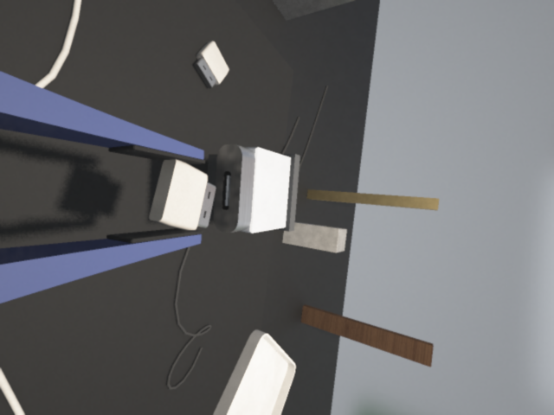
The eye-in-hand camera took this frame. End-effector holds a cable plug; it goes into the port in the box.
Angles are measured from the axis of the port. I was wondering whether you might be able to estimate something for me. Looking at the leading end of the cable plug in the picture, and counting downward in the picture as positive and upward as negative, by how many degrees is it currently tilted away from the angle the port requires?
+15°
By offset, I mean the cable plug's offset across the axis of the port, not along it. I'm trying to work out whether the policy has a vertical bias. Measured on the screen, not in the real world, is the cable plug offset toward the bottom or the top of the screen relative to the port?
Bottom
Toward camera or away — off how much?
6.6 mm toward the camera.
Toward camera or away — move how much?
6.6 mm away from the camera.
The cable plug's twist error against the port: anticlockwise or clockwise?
The twist error is anticlockwise.
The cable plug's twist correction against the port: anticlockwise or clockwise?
The twist correction is clockwise.
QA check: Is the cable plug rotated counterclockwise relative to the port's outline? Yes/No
Yes
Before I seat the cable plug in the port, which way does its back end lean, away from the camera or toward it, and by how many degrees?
Toward the camera, by 5 degrees.
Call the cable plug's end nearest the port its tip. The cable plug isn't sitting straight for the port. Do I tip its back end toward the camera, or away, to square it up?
Away
